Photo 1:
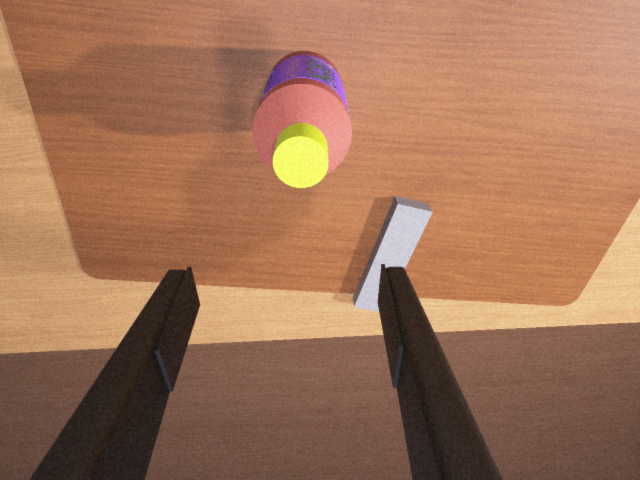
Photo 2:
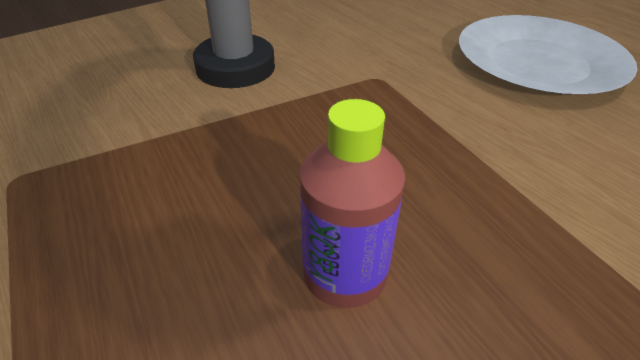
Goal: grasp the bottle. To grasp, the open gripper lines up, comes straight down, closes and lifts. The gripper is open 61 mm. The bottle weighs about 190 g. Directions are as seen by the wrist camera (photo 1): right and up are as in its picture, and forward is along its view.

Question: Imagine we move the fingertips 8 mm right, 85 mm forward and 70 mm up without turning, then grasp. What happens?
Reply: It's held firmly, and lifts cleanly.
